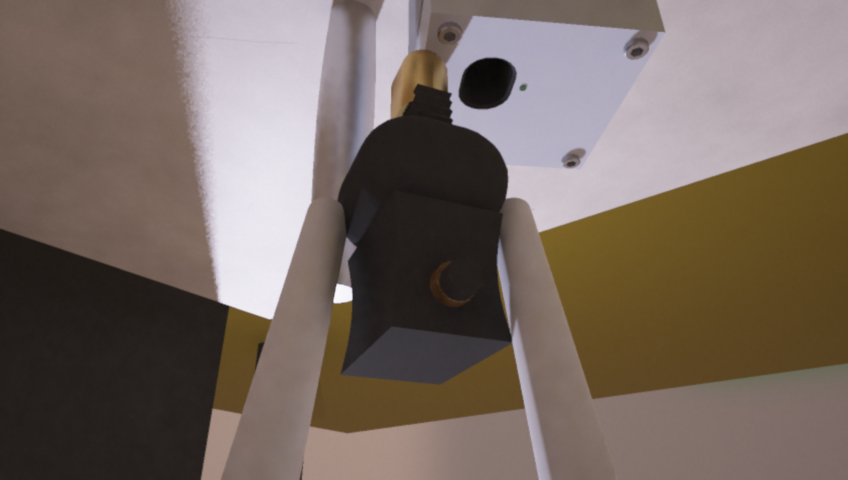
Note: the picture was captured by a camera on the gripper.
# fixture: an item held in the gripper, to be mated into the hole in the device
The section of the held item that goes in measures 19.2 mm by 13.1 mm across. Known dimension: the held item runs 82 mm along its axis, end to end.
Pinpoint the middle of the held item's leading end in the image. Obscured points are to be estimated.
[419, 70]
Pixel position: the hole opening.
[486, 84]
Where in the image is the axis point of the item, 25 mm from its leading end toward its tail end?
[419, 142]
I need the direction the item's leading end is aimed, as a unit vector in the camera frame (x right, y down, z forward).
[0.00, -0.88, 0.48]
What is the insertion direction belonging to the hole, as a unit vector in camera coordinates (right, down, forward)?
[0.00, -0.88, 0.47]
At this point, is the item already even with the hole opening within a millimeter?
yes
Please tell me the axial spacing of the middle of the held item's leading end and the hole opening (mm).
0 mm
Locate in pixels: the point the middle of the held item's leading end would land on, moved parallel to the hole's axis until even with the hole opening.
[419, 69]
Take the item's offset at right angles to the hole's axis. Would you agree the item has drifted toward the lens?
Yes
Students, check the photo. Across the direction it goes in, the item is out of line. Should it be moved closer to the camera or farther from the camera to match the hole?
Farther
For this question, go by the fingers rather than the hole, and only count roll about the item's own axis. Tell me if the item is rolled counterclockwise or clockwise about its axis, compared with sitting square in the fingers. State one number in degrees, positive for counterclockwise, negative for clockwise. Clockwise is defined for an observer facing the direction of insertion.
-21.8
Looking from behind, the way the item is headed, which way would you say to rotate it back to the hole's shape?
Counterclockwise.
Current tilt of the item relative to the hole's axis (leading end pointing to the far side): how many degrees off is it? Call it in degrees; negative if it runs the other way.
0.5
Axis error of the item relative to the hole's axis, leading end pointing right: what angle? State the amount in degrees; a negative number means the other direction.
-0.1
